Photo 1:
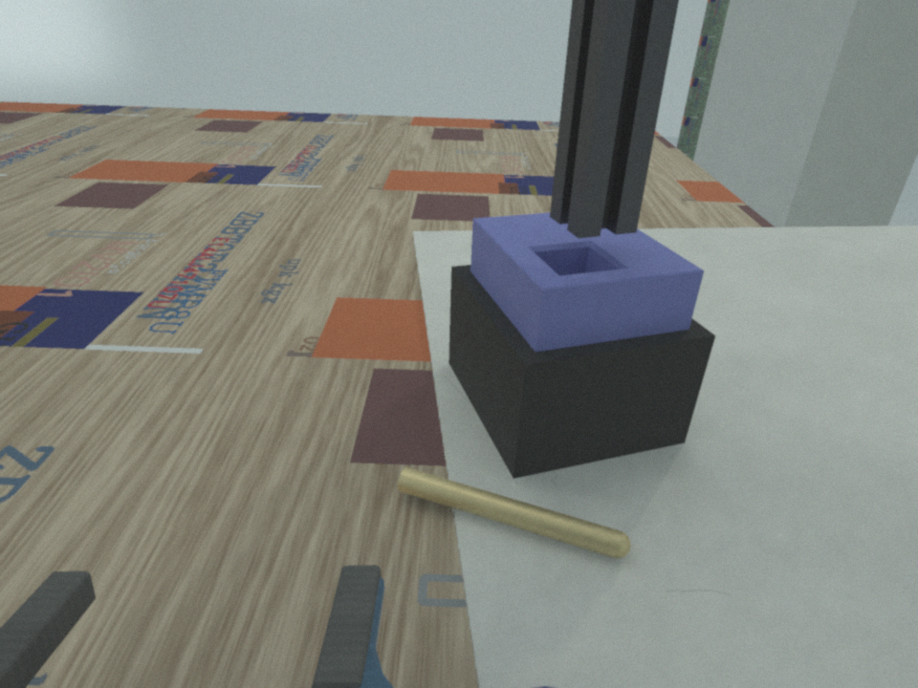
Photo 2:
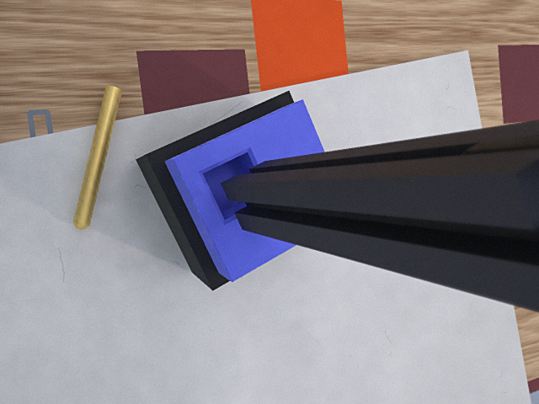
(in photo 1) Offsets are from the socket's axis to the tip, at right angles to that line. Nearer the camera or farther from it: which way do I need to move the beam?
Nearer the camera.

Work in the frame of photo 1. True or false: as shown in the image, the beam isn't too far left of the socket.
True
